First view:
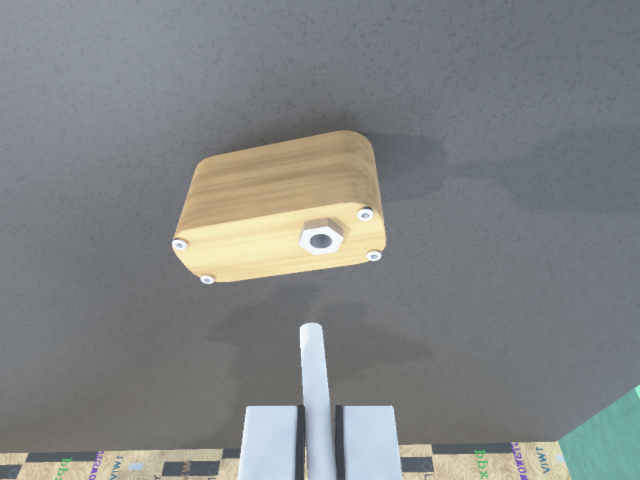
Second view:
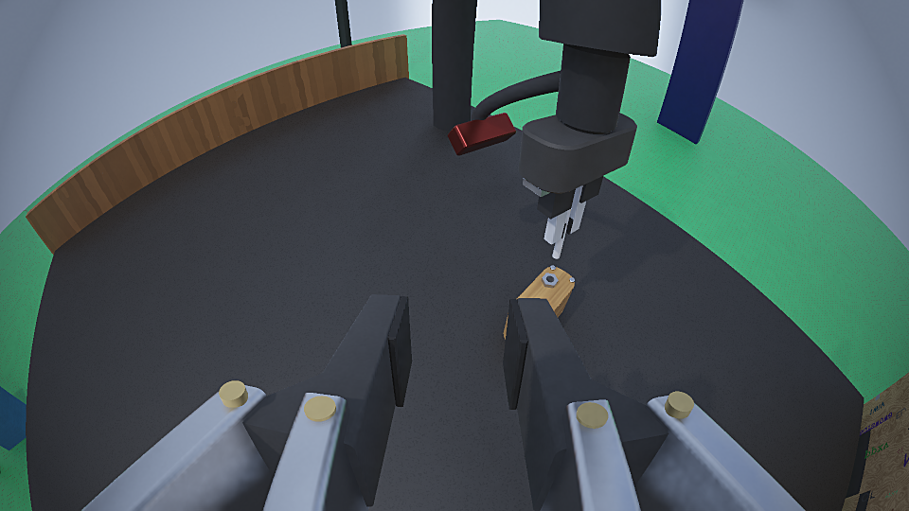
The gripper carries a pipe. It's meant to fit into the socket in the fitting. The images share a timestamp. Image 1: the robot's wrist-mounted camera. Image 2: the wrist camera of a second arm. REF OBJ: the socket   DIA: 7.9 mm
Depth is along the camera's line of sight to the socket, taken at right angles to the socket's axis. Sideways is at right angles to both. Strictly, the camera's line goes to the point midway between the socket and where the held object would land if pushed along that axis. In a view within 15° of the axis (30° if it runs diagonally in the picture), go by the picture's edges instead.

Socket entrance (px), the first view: x=320, y=241
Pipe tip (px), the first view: x=310, y=329
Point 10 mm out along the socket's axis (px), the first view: x=320, y=264
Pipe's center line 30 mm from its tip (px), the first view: x=319, y=437
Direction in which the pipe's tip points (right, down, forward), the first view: [-0.08, -0.68, 0.73]
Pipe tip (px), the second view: x=555, y=256
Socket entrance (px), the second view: x=550, y=279
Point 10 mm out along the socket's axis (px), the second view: x=552, y=272
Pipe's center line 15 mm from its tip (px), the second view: x=559, y=242
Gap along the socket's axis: 33 mm
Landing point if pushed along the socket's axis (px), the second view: x=548, y=280
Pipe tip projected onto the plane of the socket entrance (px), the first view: x=312, y=241
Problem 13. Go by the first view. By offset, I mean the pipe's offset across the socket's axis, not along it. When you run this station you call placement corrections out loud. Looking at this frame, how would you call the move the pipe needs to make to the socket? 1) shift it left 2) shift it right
2
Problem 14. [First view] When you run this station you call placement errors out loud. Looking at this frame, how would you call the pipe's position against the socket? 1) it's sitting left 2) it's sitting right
1
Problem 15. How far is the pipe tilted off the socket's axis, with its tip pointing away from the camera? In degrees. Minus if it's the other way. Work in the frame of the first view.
+7
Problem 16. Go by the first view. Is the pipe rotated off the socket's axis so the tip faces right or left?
Left
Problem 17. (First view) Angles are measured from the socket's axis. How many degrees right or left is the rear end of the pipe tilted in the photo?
5° right.
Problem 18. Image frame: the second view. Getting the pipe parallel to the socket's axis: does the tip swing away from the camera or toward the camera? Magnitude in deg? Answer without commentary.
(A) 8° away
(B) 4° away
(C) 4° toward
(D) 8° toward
A
